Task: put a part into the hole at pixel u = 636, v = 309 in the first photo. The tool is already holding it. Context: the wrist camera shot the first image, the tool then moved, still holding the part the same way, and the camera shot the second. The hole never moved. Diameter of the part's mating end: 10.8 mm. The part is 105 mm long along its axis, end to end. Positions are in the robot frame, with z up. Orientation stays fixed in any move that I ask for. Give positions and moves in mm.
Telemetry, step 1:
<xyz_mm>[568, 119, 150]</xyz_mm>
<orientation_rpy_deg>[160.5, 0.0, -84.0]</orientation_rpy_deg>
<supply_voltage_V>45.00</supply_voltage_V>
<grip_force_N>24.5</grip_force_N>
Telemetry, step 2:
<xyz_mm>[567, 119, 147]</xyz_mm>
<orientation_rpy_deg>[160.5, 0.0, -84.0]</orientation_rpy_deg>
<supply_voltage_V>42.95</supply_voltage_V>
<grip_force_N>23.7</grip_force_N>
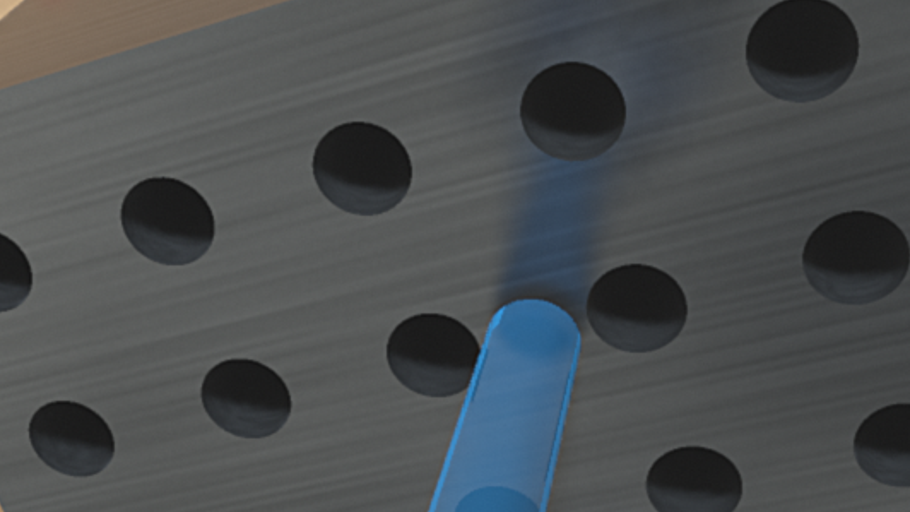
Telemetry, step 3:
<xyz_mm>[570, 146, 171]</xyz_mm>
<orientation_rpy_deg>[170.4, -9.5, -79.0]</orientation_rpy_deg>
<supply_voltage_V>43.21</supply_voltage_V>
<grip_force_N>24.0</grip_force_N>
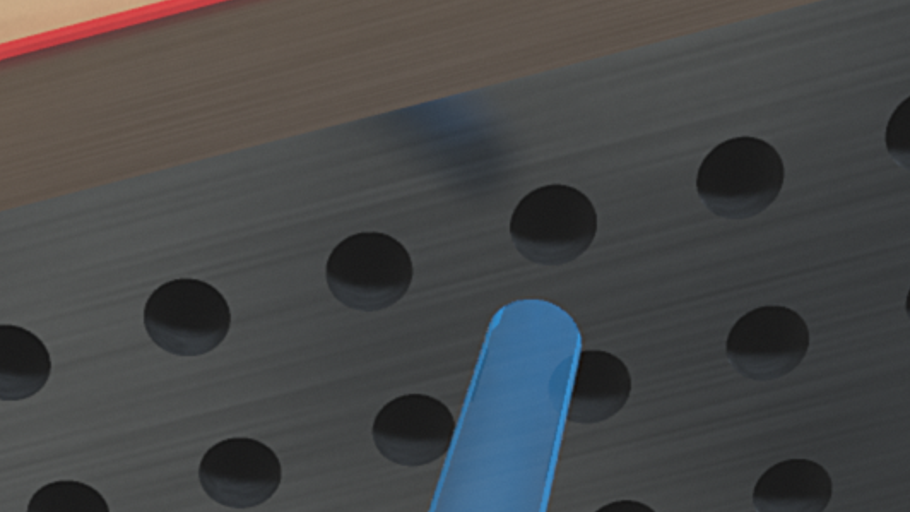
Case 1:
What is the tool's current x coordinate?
570 mm

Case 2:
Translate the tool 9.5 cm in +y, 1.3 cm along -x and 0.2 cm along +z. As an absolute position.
[557, 241, 173]
